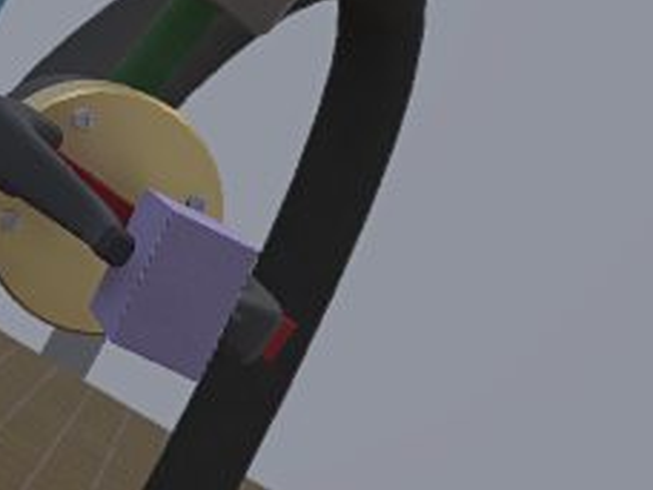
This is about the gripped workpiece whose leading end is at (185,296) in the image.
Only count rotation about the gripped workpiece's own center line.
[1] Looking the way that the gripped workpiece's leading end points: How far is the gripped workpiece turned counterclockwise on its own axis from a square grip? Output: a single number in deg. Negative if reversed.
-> -10.6

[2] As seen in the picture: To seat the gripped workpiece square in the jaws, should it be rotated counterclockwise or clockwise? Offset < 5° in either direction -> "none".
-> Clockwise
